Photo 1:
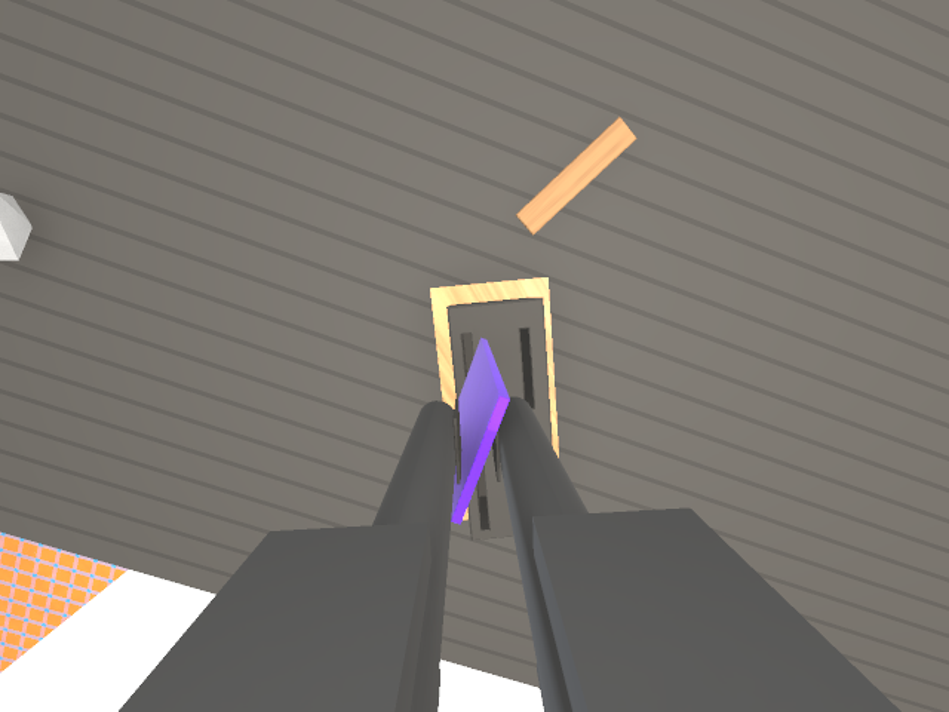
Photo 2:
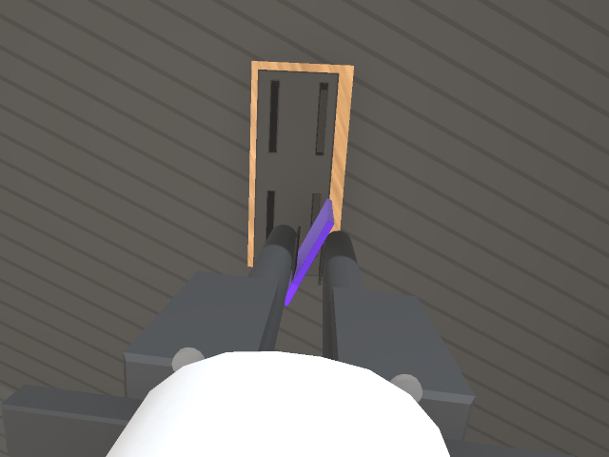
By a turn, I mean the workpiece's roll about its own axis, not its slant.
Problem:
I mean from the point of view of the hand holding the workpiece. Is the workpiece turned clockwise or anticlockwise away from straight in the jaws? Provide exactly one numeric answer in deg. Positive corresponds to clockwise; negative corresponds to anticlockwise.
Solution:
22

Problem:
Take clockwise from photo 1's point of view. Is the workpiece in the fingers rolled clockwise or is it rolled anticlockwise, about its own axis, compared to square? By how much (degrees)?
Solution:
22° clockwise
